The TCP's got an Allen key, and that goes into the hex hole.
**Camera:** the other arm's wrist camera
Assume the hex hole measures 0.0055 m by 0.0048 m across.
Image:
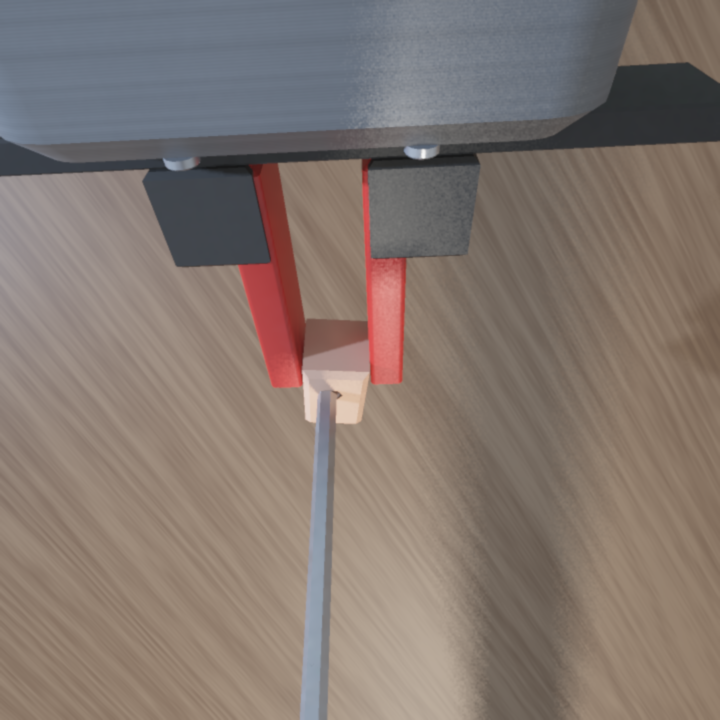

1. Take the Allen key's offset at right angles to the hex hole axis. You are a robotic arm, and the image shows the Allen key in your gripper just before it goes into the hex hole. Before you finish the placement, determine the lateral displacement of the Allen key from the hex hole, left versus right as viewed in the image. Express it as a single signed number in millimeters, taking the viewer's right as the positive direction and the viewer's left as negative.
-1.2 mm
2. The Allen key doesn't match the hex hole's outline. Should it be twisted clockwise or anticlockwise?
clockwise
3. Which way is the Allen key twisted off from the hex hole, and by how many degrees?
Counterclockwise, 10°
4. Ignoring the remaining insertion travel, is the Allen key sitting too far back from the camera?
No.
